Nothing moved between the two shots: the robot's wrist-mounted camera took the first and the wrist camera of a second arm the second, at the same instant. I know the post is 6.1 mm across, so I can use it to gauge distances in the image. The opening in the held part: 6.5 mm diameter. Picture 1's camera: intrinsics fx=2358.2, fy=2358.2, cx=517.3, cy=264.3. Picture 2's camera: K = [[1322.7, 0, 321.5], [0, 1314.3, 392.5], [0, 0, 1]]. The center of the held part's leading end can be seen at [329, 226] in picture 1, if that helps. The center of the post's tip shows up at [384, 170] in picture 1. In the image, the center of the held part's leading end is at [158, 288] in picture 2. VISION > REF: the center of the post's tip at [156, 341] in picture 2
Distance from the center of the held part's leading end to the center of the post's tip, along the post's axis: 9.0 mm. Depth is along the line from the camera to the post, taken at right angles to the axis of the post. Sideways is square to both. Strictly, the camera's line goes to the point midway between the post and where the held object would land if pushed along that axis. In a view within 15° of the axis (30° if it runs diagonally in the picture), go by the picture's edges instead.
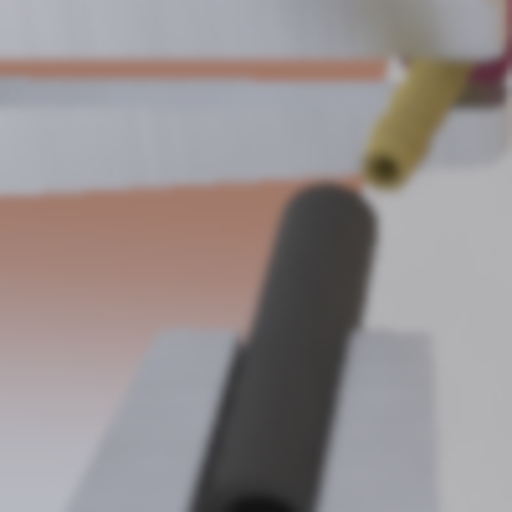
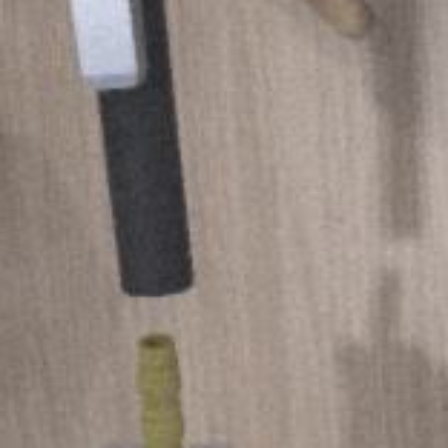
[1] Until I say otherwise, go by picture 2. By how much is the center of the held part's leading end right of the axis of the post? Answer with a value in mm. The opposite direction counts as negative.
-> 0.8
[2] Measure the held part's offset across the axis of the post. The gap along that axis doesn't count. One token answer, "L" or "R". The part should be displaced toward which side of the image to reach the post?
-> L
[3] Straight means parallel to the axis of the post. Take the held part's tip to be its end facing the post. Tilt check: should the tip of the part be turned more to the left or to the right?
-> left
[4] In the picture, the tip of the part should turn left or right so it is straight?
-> left
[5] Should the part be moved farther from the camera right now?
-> Yes
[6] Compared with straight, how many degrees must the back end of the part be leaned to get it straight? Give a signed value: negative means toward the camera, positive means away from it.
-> -11.1°
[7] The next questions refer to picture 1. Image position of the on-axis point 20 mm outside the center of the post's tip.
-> [326, 276]
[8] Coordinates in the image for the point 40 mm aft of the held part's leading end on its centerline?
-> [279, 448]
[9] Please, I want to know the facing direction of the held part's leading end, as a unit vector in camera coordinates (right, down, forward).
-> [0.02, -0.44, 0.90]
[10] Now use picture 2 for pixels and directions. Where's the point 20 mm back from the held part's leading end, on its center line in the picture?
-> [140, 130]
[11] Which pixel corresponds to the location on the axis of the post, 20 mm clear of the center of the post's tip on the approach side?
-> [145, 199]
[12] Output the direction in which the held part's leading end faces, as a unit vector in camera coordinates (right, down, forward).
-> [0.07, 0.95, 0.31]
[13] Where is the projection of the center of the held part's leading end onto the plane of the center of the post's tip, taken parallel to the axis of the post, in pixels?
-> [163, 351]
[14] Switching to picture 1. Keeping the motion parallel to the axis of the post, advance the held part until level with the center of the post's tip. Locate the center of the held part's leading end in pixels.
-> [355, 181]
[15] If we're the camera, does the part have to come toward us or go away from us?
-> toward us
